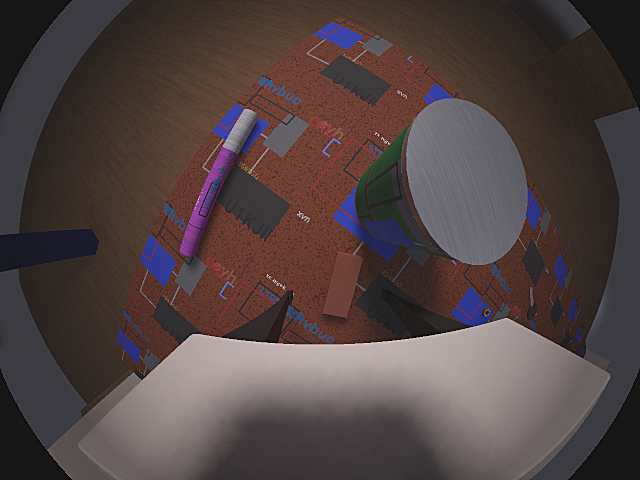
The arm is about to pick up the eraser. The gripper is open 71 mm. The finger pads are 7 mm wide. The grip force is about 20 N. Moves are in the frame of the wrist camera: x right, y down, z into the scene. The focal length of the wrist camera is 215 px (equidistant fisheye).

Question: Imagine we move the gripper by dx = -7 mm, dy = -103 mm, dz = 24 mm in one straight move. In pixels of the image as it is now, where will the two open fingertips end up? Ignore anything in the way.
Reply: [289, 174] and [366, 175]

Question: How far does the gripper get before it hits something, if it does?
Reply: About 31 mm
